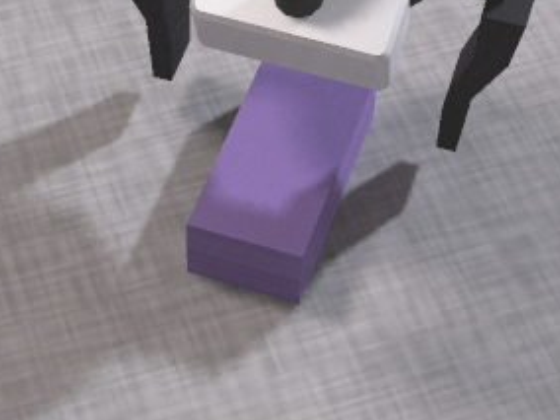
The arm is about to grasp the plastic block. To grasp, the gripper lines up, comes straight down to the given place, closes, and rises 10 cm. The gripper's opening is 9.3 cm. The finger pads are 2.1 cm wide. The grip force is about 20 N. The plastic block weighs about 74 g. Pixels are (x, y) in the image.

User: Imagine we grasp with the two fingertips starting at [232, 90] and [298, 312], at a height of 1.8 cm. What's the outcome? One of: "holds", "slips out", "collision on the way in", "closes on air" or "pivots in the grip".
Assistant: collision on the way in
